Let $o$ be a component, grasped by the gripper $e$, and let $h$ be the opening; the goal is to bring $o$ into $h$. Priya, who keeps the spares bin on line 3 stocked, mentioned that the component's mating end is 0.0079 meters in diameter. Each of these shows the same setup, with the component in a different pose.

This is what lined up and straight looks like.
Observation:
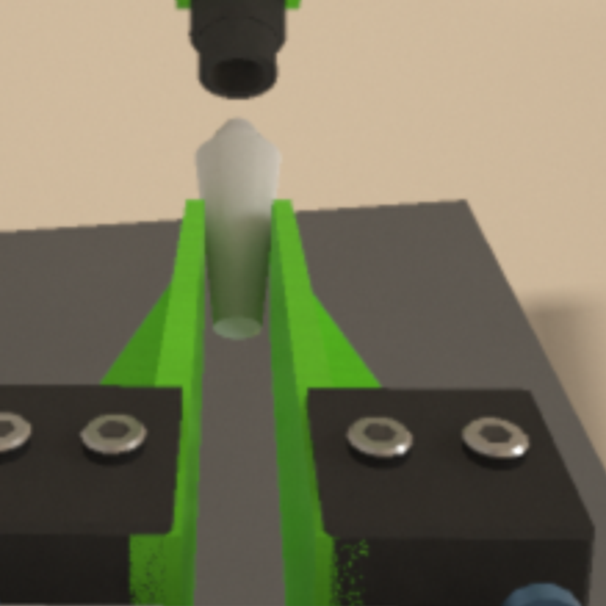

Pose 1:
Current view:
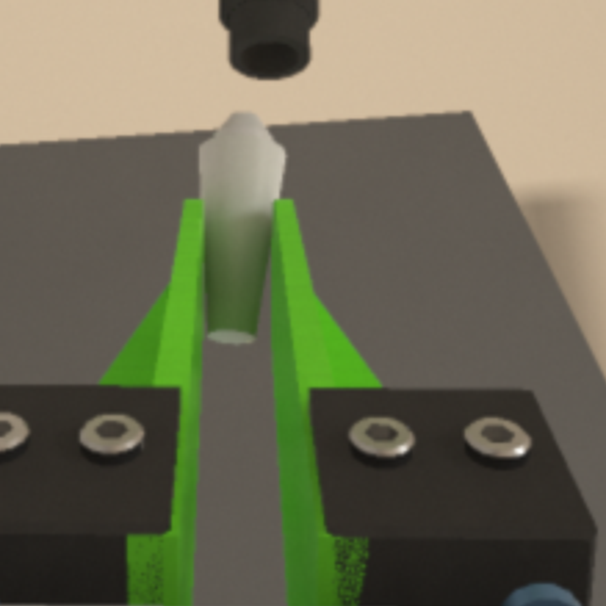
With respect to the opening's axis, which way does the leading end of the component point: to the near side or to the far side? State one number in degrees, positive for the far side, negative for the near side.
-5
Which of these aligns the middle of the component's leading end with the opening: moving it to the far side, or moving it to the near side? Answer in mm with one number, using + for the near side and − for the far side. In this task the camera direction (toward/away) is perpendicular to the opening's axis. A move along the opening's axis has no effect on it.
2
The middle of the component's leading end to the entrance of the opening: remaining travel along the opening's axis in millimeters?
8 mm
